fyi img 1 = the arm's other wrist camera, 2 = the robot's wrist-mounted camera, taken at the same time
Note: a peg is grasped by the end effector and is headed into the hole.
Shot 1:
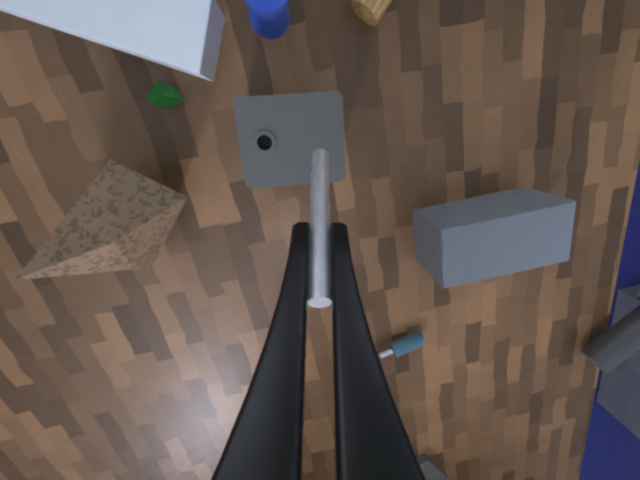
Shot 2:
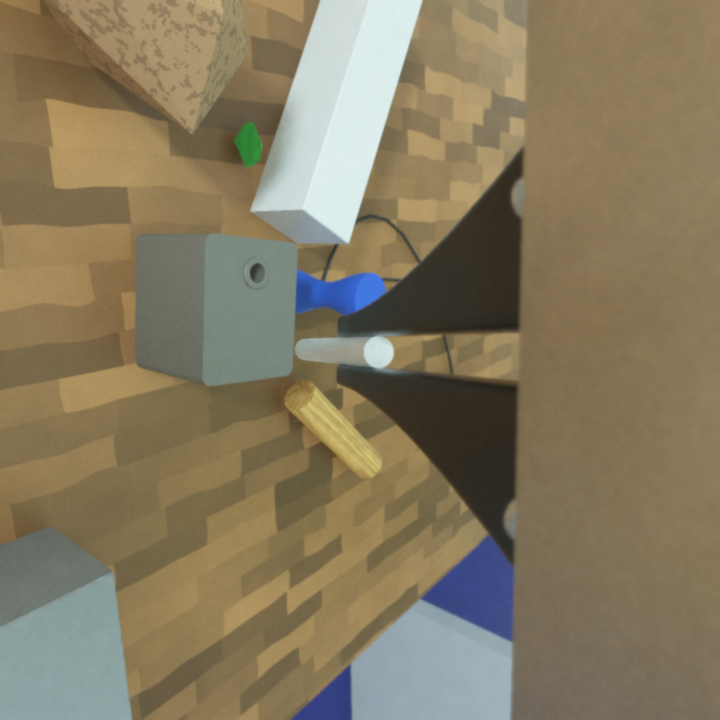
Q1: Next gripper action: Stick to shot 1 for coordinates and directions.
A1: Swing the peg's back end 6° to the right and 32° toward the top of the picture, pivoting on its tip. Move the peg 25.3 mm to the left and 3.8 mm toward the top of the picture. Then guide it straight in.
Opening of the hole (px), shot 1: (264, 142)
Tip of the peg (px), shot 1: (320, 155)
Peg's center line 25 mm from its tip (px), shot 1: (320, 196)
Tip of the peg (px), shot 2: (305, 349)
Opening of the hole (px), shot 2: (257, 273)
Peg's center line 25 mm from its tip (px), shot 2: (325, 350)
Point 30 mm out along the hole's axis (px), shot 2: (314, 276)
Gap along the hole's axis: 32.1 mm
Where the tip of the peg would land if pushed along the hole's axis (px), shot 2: (244, 338)
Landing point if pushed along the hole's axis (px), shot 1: (313, 149)
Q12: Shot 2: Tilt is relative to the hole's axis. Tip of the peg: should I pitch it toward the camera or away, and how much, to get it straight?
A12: Toward, 32°
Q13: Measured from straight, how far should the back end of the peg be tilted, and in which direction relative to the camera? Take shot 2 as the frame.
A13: 32°, away from the camera
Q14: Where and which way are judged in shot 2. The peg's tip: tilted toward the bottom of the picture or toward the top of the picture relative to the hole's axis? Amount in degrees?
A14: 5° down
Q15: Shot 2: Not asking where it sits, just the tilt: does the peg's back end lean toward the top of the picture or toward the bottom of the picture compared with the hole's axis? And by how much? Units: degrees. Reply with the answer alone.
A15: 5° up
